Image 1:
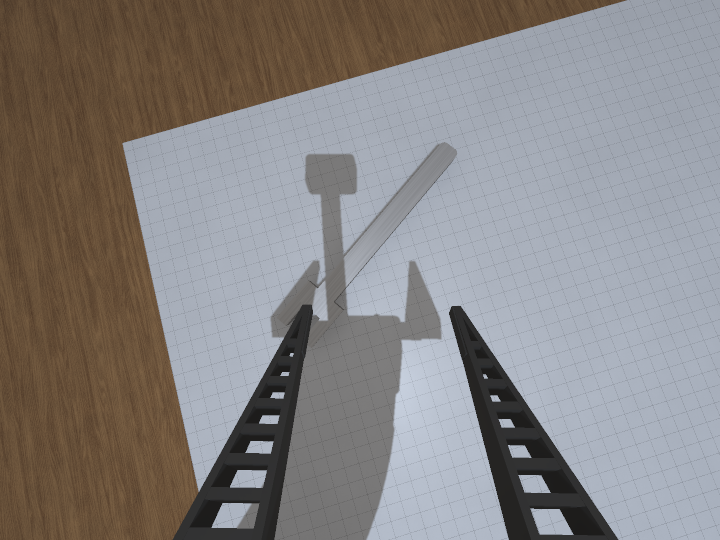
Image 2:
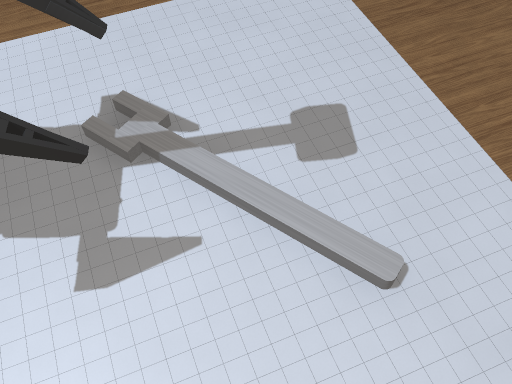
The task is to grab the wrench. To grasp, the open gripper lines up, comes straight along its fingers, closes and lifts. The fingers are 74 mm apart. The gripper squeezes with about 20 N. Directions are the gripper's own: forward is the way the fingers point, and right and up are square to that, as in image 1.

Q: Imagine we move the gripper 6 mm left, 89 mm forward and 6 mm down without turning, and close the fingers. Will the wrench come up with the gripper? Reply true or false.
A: false

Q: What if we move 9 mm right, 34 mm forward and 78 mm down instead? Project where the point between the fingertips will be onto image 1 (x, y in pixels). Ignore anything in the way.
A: [385, 332]

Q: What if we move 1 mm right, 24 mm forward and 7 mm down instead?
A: [380, 284]
